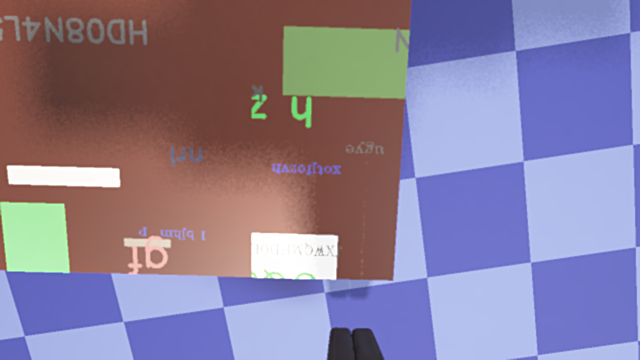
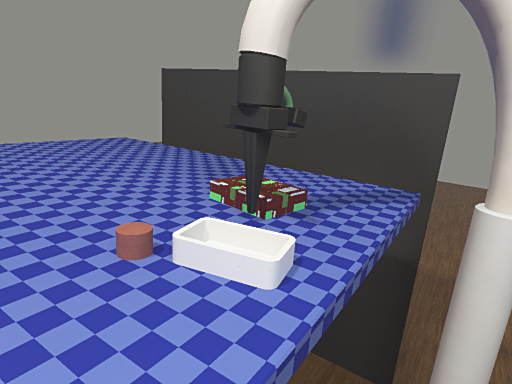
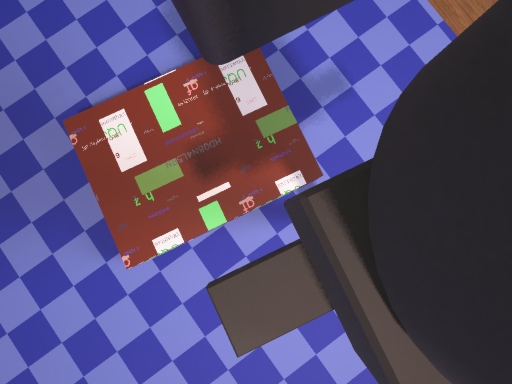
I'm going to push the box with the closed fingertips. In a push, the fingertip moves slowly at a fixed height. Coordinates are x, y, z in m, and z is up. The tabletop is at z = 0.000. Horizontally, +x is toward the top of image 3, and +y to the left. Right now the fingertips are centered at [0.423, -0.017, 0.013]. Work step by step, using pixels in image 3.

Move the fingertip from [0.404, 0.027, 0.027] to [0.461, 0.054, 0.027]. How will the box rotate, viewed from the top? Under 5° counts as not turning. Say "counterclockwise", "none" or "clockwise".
Center of mass: [197, 153]
Path: [258, 246] to [215, 154]
Looking along the push, its line passes 0.011 m right of the center of mass.
Pushing on the right turns it counterclockwise.
Answer: counterclockwise
